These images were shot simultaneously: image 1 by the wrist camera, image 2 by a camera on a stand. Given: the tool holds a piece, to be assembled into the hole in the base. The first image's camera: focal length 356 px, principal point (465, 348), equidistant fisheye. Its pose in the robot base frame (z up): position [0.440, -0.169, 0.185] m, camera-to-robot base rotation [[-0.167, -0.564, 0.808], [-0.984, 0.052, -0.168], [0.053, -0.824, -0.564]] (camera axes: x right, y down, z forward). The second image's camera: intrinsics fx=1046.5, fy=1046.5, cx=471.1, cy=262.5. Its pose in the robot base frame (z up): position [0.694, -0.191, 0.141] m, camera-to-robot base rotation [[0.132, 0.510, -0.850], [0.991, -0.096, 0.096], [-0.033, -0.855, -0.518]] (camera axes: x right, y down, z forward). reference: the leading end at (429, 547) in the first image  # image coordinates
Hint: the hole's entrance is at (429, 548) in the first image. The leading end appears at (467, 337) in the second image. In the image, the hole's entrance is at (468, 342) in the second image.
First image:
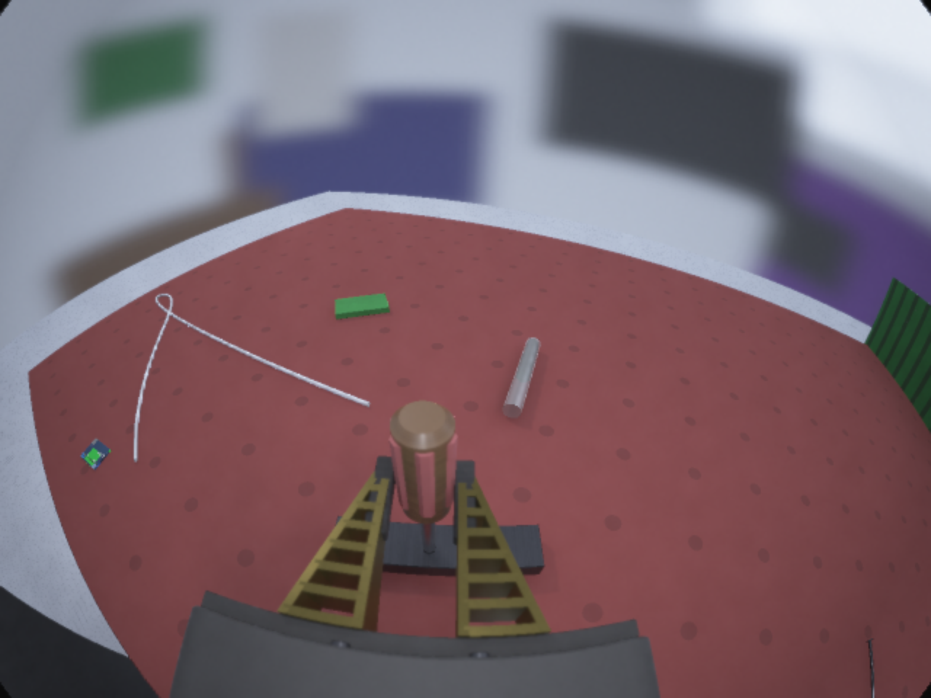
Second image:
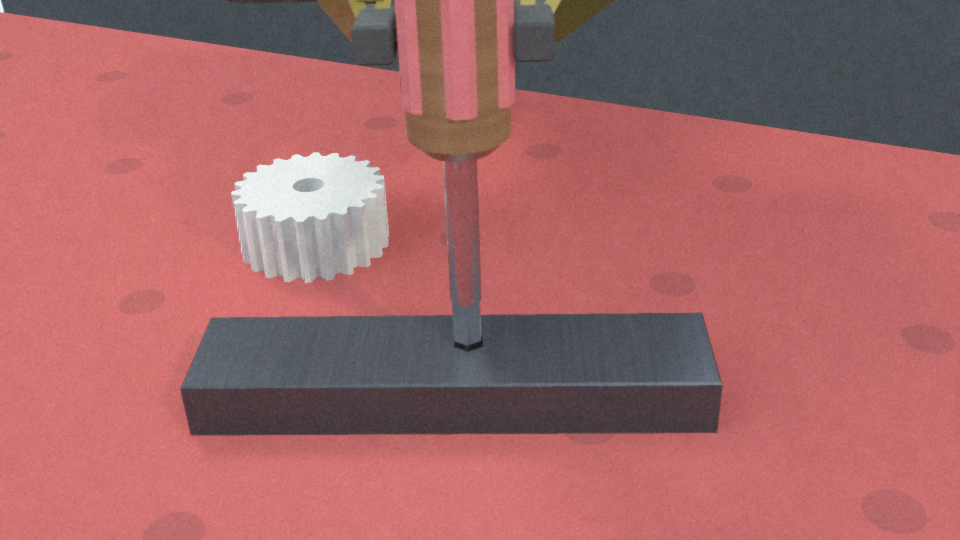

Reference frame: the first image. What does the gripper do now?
It's lined up and straight, so guide it straight in.
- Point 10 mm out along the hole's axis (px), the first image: (428, 540)
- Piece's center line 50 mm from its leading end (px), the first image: (426, 498)
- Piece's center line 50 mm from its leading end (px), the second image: (458, 116)
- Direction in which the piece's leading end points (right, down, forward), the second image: [0.03, 0.86, 0.51]
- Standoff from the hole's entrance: 1 mm
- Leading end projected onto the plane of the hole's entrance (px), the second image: (467, 341)
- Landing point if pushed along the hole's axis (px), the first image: (429, 548)
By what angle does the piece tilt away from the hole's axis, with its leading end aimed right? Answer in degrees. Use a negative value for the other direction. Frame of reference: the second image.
0
